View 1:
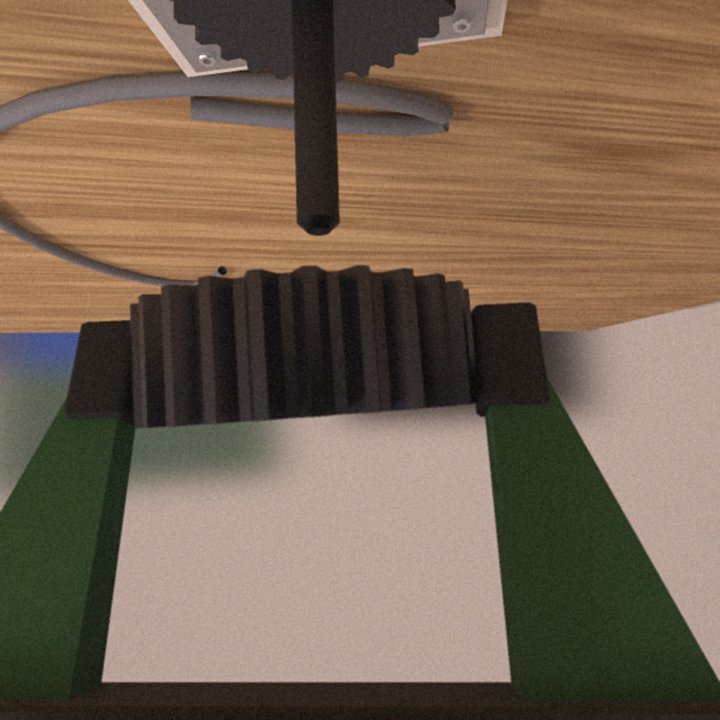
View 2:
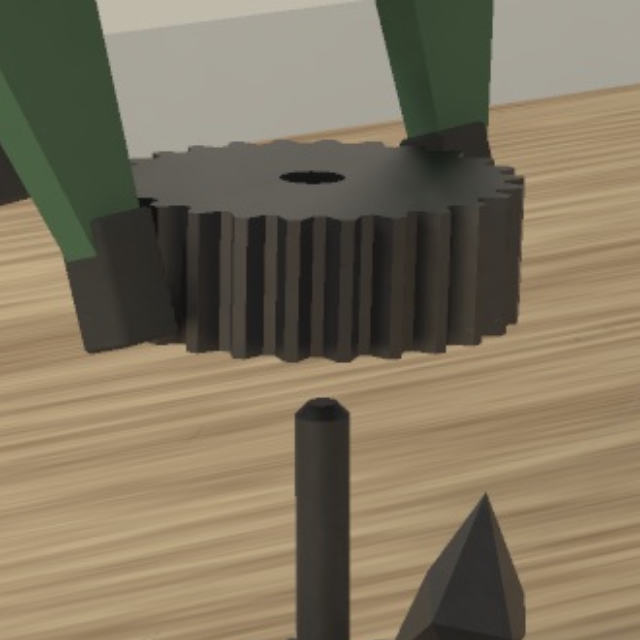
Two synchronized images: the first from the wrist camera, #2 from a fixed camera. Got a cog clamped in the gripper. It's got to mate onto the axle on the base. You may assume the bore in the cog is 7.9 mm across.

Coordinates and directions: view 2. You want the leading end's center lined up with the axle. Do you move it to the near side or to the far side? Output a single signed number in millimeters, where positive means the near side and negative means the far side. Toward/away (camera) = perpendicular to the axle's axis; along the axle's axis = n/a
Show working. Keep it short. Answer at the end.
View 2: leading end at [309, 311], axle at [322, 401]
View 1: leading end at [305, 308], axle at [318, 232]
Let g be the gap along the axis, d the offset away from view 2's camera, and s the offset to the right in view 2
s ≈ -1.5 mm
In view 2 it looks 10.9 mm out along the axis: 0.96 g + 0.29 d = 10.9
In view 1 it looks -2.4 mm across the axis (right is positive): 0.64 d + 0.77 s = -2.4
Solving: g = 11.9 mm, d = -1.9 mm
Answer: -1.9

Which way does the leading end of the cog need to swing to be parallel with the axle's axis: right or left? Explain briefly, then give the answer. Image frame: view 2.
Leading end at [309, 311]
10 mm back along its center line: [311, 229]
If it were straight, that would be at [308, 230]
The difference has a component of 2.4 px right
At about 8.43 px/mm, that's 2.4 / 8.43 = 0.3 mm
Its tail end leans asin(0.3 / 10) = 2° that way, so its leading end points left
Answer: right

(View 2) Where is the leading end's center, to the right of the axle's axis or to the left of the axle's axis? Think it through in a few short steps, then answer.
Leading end at [309, 311], axle at [322, 401]
Gap along the axis ≈ 12.0 mm
Pushed straight on, it lands at [309, 406]
Its miss has a component of 12.7 px left
Scale that way ≈ 8.25 px/mm
Offset = 12.7 / 8.25 = 1.5 mm
Answer: left

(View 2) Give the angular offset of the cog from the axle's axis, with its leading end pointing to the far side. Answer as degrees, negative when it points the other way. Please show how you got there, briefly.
If it were straight, the cog would be seen about 75° from end-on
It's seen about 77° from end-on
Its tail end leans 77 - 75 = 2° to the far side, so its leading end points to the near side
Answer: -2
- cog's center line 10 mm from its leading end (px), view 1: [309, 373]
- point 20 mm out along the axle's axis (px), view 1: [322, 359]
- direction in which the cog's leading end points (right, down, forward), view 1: [-0.07, -0.99, 0.08]
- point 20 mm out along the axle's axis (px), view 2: [321, 242]
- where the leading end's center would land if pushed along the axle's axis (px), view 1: [303, 233]

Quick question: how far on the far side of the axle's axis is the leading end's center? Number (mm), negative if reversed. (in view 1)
+0.5
